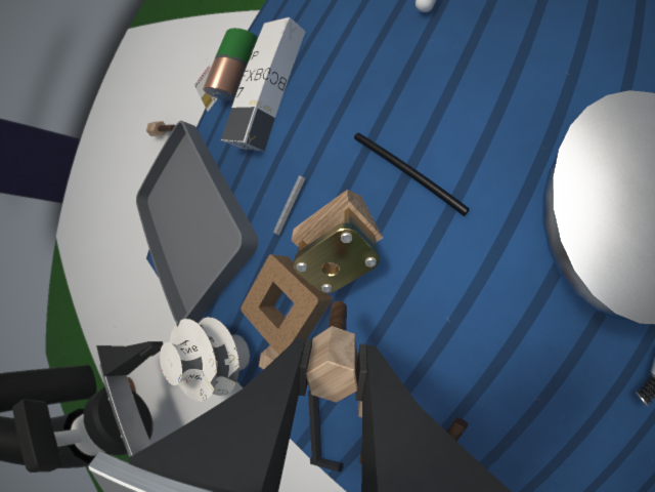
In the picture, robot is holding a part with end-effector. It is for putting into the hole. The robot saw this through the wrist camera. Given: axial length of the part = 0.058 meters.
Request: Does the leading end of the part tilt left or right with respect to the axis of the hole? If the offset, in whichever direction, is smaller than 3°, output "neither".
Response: neither
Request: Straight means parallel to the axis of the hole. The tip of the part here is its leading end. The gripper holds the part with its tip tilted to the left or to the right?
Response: The tip is tilted to the right.
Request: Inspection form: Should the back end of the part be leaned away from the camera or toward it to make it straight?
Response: The back end should be leaned 22° away from the camera.
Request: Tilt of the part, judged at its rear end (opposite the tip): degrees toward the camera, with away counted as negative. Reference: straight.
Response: 22°
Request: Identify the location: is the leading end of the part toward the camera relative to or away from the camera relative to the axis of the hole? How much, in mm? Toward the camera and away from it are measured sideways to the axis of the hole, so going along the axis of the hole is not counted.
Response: 7.6 mm away
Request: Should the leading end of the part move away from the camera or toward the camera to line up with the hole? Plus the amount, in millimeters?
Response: 7.6 mm toward
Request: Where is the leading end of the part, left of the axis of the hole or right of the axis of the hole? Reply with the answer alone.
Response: Right
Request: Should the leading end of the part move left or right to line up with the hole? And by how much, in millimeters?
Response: 5.0 mm left
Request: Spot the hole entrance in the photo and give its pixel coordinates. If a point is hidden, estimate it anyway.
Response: (330, 269)
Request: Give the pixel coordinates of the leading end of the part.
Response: (339, 308)
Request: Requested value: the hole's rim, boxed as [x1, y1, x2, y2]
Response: [322, 262, 338, 275]
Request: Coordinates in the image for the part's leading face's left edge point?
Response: (331, 307)
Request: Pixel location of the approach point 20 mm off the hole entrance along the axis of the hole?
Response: (329, 297)
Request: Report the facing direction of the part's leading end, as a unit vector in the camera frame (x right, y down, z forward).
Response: [0.08, -0.26, 0.96]
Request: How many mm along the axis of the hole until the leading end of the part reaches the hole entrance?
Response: 20.1 mm
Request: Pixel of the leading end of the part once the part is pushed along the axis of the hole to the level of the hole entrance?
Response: (339, 280)
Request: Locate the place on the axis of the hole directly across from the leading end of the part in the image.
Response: (329, 297)
